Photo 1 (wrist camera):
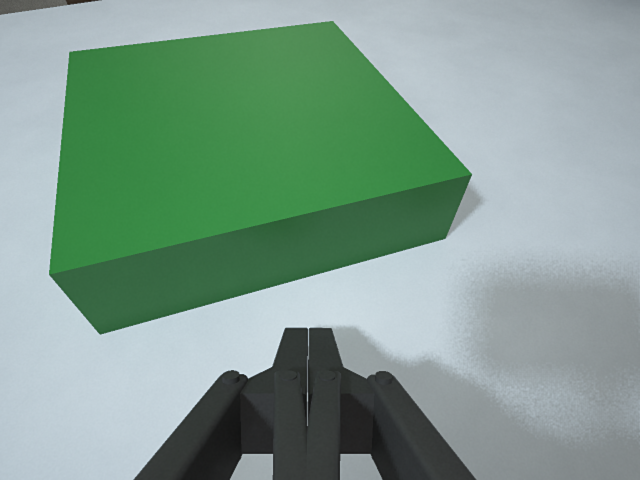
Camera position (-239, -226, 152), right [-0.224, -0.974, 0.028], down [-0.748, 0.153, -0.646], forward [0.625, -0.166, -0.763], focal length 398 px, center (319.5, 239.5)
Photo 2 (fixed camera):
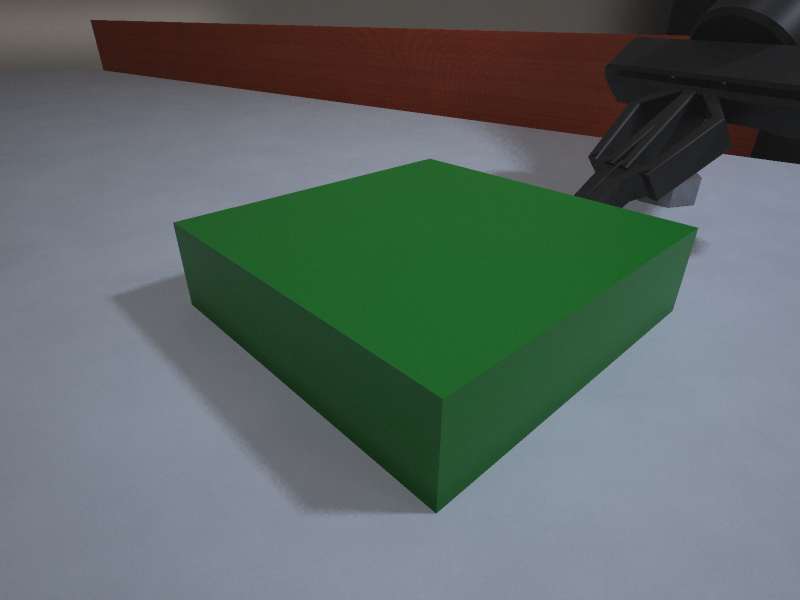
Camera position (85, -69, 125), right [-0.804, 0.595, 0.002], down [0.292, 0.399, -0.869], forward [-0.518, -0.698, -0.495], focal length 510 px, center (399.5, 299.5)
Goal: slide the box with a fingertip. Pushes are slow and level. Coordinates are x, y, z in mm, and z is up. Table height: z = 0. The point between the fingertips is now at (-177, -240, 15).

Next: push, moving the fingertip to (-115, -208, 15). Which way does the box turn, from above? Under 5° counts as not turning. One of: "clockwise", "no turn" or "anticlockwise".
clockwise

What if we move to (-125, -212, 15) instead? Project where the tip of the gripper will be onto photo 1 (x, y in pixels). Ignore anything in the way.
(221, 252)

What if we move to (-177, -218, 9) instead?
(249, 369)
